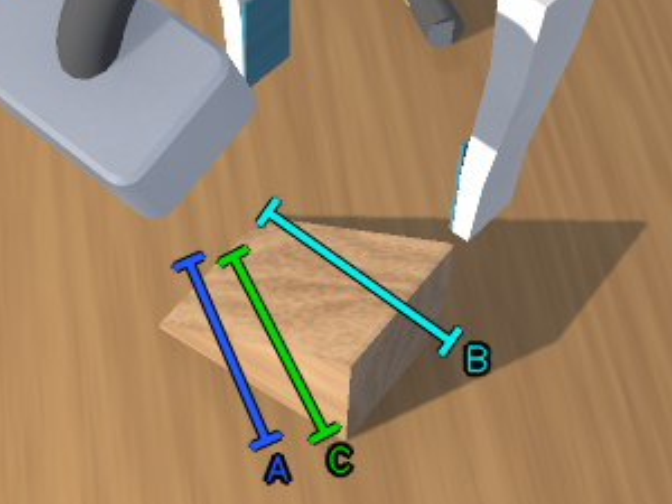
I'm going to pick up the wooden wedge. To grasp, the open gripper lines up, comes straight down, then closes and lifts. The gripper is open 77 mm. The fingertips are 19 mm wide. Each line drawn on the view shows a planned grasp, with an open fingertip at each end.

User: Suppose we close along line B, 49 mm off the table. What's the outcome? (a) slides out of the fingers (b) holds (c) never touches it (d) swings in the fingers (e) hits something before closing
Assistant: c
